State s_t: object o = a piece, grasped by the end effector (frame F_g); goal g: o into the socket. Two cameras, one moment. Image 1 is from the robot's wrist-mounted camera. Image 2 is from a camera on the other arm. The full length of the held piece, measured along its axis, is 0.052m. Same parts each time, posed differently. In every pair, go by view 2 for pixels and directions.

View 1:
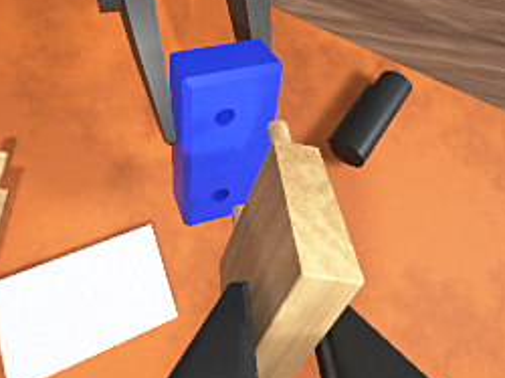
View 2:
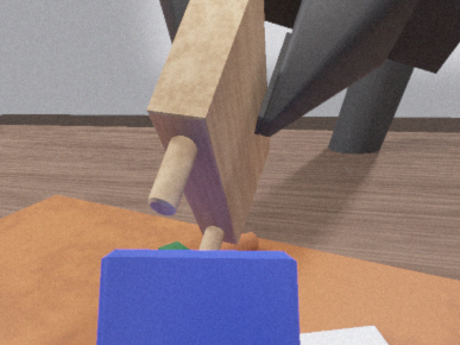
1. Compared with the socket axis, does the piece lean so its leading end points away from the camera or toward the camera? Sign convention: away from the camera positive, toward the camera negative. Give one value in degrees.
+2
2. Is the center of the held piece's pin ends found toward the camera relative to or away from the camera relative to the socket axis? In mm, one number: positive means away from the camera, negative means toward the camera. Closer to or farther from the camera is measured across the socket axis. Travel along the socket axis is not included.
-4.6
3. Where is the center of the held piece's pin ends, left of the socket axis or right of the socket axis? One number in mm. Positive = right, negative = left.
-7.1
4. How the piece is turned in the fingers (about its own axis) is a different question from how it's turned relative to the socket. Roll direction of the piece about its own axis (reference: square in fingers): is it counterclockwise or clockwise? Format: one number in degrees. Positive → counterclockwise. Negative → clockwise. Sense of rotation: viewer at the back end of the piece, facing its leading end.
-13
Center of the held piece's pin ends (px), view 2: (184, 248)
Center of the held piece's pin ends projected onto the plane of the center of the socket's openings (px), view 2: (184, 295)

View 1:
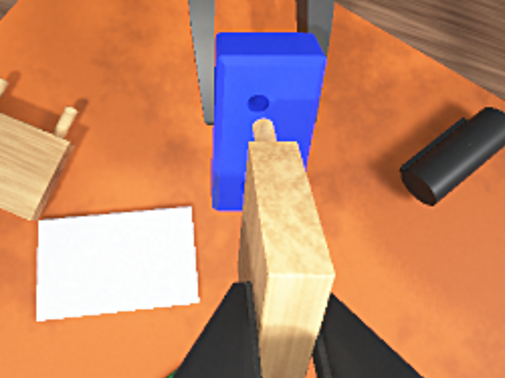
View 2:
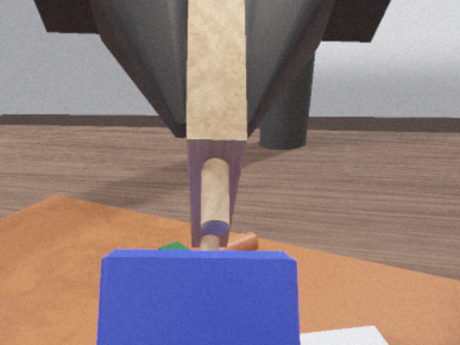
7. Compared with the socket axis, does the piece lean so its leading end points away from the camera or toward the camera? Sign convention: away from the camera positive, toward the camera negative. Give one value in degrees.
0
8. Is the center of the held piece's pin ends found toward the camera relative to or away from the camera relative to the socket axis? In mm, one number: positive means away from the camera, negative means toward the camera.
0.0
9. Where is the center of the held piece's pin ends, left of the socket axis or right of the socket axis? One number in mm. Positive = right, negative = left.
0.0
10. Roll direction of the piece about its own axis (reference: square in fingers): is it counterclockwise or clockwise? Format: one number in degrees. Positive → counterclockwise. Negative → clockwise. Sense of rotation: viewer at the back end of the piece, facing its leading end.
0
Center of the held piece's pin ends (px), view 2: (212, 261)
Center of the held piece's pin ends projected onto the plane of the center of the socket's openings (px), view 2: (212, 300)

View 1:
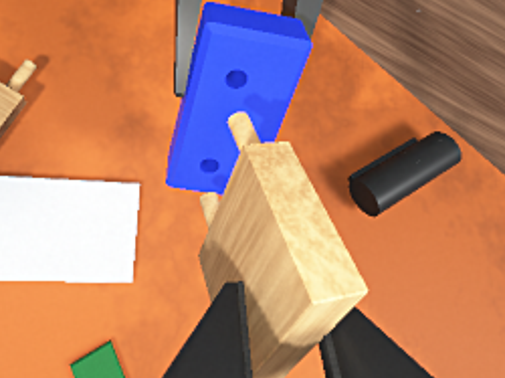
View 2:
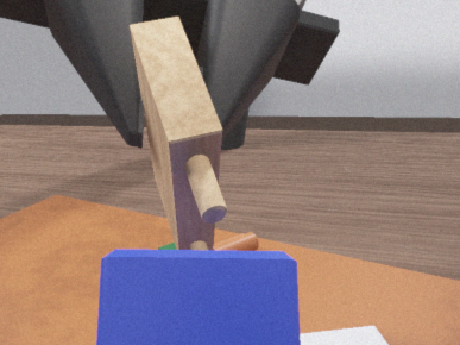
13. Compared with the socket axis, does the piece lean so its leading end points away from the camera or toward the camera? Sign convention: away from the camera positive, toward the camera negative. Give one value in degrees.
-6
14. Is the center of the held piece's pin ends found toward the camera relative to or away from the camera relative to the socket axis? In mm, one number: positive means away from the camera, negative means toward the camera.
+2.9
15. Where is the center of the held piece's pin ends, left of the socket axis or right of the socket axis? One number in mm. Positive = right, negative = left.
0.0
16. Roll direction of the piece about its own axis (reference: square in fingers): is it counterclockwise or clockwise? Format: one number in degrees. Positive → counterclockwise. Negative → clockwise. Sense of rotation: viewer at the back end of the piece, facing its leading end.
-12
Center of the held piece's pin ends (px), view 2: (212, 257)
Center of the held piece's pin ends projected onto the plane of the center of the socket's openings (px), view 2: (212, 303)

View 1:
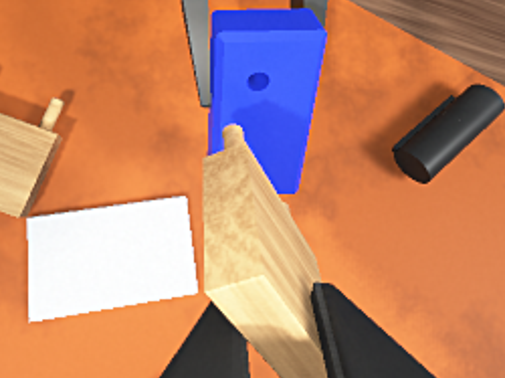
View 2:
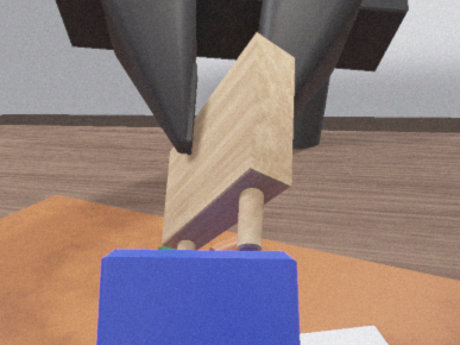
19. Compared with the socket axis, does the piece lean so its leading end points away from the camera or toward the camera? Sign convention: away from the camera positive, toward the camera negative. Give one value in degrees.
0
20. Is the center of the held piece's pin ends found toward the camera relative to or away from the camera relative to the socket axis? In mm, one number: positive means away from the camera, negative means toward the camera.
+8.1
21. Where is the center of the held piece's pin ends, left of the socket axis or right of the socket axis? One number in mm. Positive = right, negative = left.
-0.2
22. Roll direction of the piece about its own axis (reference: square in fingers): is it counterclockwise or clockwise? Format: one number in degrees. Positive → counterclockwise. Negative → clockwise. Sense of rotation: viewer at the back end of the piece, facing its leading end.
+28
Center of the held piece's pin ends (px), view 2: (211, 271)
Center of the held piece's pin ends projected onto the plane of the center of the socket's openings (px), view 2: (211, 308)

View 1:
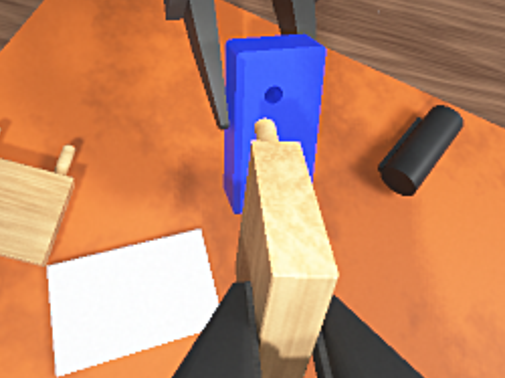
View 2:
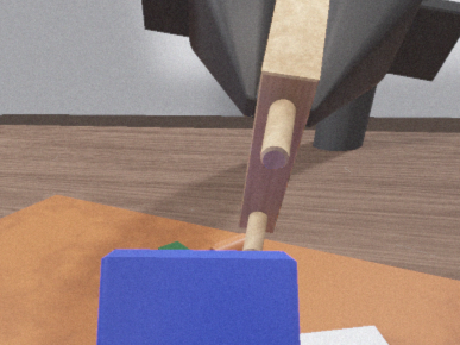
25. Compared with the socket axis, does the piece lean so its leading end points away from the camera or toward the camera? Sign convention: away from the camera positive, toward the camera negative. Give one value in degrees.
-12
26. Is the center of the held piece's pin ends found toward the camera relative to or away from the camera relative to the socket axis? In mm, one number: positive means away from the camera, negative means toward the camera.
-2.0
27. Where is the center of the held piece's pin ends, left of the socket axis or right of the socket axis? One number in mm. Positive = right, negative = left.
+12.9
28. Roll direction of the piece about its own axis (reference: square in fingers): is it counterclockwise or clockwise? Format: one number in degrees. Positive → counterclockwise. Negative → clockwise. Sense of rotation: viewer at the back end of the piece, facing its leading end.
-2
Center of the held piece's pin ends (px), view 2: (260, 216)
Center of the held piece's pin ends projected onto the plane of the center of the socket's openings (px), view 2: (262, 297)
